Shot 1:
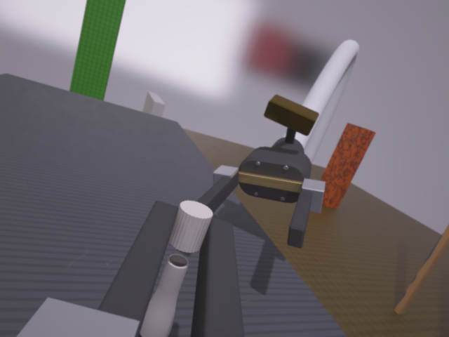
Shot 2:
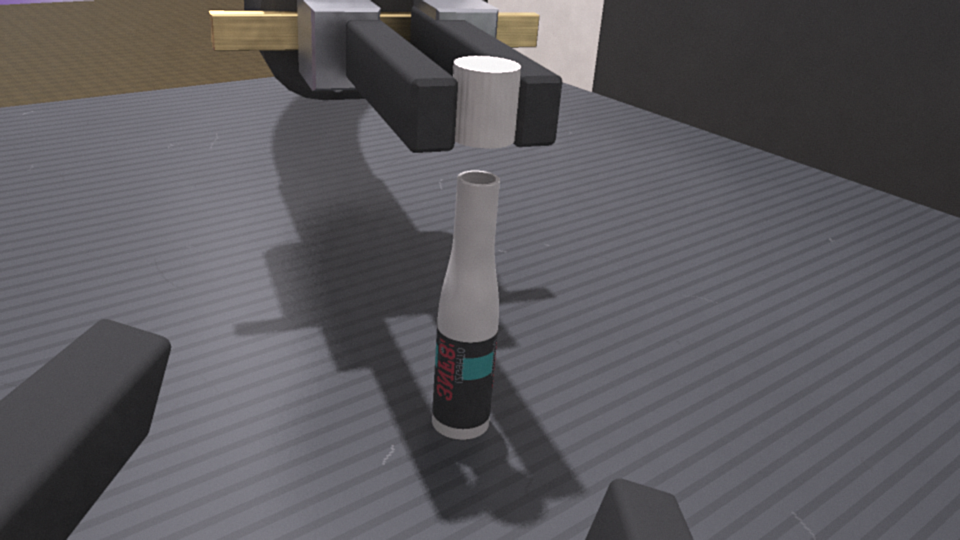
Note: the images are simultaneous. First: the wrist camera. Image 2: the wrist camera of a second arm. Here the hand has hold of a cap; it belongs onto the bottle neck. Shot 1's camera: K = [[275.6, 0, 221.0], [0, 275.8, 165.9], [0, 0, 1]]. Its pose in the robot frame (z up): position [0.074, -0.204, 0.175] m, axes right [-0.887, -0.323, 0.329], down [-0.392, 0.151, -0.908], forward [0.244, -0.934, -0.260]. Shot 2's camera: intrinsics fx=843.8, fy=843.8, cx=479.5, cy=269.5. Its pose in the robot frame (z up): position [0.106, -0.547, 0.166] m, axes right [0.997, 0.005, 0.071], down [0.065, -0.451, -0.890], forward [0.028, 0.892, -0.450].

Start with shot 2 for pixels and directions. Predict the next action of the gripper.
It's lined up and straight, so guide it straight on.
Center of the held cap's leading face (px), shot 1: (185,242)
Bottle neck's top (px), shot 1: (178,260)
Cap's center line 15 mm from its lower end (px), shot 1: (193,217)
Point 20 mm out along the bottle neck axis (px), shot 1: (189,228)
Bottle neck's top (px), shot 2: (478,177)
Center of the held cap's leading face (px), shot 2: (482,137)
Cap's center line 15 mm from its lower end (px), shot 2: (486,83)
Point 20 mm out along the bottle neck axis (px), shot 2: (483,107)
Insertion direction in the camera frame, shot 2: [-0.07, 0.89, 0.45]
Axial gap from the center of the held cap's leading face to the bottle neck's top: 11.6 mm
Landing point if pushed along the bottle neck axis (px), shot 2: (479,178)
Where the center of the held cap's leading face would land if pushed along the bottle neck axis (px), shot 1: (178,260)
